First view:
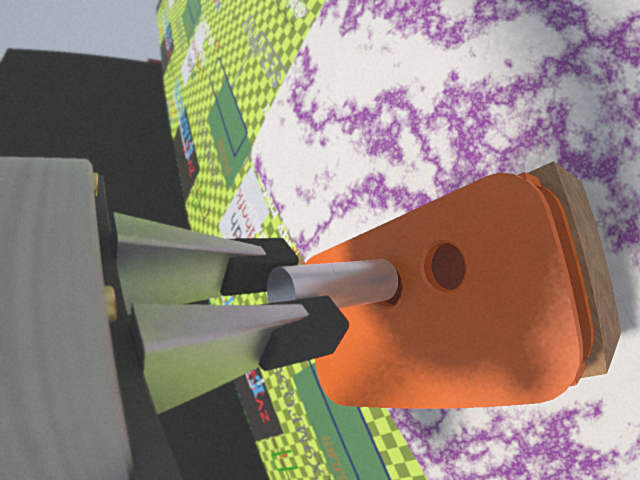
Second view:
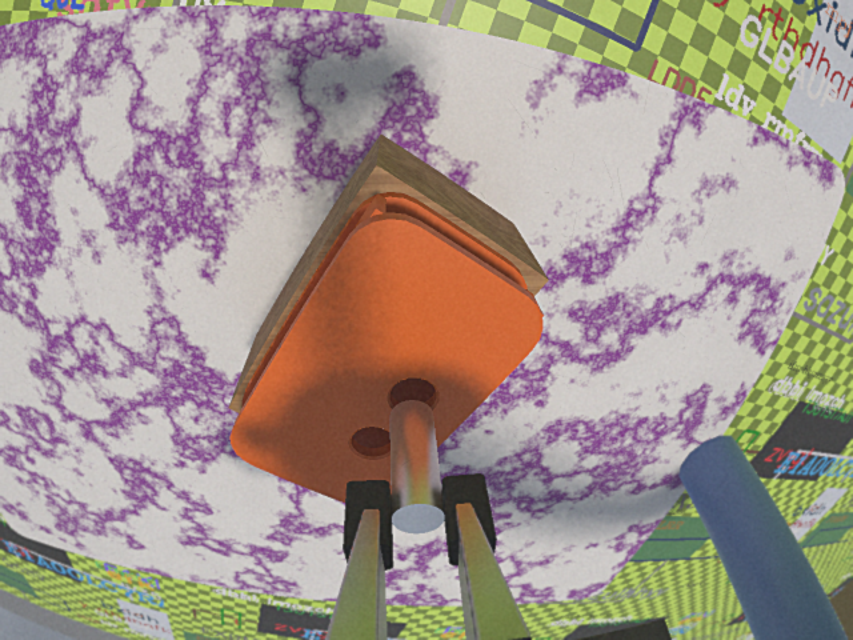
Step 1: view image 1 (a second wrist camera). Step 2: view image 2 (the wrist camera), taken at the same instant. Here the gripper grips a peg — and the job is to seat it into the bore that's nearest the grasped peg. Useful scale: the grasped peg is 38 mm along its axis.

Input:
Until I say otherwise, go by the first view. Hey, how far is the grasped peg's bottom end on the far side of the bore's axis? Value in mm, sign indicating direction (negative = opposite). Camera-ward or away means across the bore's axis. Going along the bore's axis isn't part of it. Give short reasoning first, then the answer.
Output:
The first view: tip at [382, 279], bore at [383, 285]
The second view: tip at [411, 416], bore at [413, 398]
Let g be the gap along the axis, d the offset away from the first view's camera, and s the offset downward in the first view
s ≈ -2.0 mm
In the first view it looks 0.2 mm out along the axis: 0.66 g + 0.75 d + 0.01 s = 0.2
In the second view it looks 5.6 mm out along the axis: 0.66 g - 0.55 d - 0.52 s = 5.6
Solving: g = 4.1 mm, d = -3.3 mm
Answer: -3.3
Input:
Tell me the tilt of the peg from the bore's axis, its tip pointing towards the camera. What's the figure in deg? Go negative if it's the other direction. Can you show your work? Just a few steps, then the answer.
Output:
If it were straight, the peg would be seen about 42° from end-on
It's seen about 42° from end-on
Its rear end leans 42 - 42 = 0°
Answer: 0
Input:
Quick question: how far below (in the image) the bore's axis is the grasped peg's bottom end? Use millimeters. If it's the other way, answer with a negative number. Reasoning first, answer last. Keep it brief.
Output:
Tip at [382, 279], bore at [383, 285]
Gap along the axis ≈ 4.1 mm
Pushed straight in, it lands at [390, 278]
Its miss has a component of 5.9 px toward the top of the picture
Scale that way ≈ 3.02 px/mm
Offset = 5.9 / 3.02 = 2.0 mm
Answer: -2.0
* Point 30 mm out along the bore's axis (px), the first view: [312, 296]
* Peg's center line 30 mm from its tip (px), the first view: [307, 289]
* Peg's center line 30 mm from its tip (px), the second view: [416, 493]
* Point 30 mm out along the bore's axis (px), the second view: [418, 472]
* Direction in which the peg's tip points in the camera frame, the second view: [-0.06, -0.53, 0.85]
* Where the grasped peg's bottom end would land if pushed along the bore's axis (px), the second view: [411, 407]
